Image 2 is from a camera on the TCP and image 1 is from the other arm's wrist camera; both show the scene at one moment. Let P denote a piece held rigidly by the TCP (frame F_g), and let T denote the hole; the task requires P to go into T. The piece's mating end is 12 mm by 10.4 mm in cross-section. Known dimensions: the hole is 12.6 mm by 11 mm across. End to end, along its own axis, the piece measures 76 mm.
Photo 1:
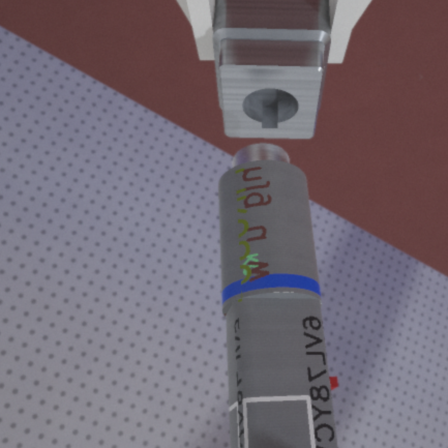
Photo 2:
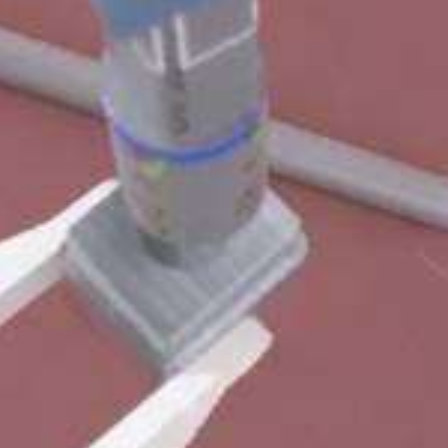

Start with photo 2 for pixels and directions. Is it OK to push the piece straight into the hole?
Not yet. Tilt the piece's tail end 5° right and 2° toward the camera, pivoting on its tip. Twist it 14° counterclockwise, as seen from its tail end. Shift the piece 1.2 mm left and 1.2 mm away from the camera. Then slide it straight in.
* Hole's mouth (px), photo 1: [270, 106]
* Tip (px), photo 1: [260, 159]
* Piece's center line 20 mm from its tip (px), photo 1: [268, 259]
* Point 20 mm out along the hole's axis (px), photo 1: [269, 198]
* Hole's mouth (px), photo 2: [184, 227]
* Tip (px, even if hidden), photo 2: [197, 199]
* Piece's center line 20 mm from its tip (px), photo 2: [187, 115]
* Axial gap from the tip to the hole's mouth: 12.0 mm
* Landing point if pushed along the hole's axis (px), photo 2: [194, 237]
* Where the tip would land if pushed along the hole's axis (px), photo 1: [261, 106]
